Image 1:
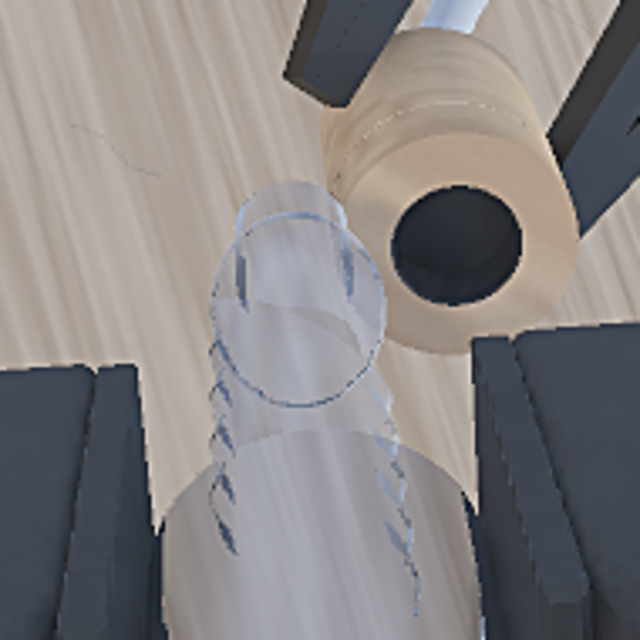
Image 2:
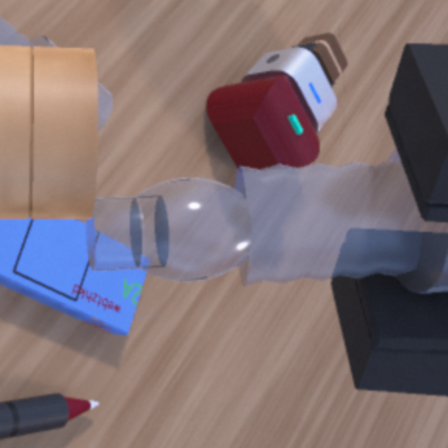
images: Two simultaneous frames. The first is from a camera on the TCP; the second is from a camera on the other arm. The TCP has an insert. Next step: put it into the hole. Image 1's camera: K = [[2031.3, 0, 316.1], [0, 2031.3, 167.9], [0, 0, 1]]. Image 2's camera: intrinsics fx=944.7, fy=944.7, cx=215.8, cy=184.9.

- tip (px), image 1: [290, 227]
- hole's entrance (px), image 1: [456, 246]
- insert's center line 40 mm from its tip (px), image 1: [319, 574]
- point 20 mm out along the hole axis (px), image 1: [490, 376]
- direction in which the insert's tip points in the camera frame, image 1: [-0.05, -0.45, 0.89]
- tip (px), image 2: [90, 235]
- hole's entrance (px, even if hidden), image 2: [91, 134]
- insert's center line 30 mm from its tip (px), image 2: [339, 221]
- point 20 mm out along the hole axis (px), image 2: [273, 138]
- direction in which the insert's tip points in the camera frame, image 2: [-0.96, 0.04, -0.26]
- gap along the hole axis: 0.4 mm
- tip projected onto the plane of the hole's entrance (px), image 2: [86, 235]
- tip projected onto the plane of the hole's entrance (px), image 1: [290, 224]
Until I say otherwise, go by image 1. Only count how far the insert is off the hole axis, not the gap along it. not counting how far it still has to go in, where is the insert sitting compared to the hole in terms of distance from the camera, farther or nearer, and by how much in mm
nearer, 3.9 mm
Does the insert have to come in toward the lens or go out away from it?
out
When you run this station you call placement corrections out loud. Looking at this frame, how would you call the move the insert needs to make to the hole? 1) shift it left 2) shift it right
2
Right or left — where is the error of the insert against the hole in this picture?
Left
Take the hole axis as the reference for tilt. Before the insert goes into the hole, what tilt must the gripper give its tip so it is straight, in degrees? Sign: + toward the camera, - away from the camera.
-4°
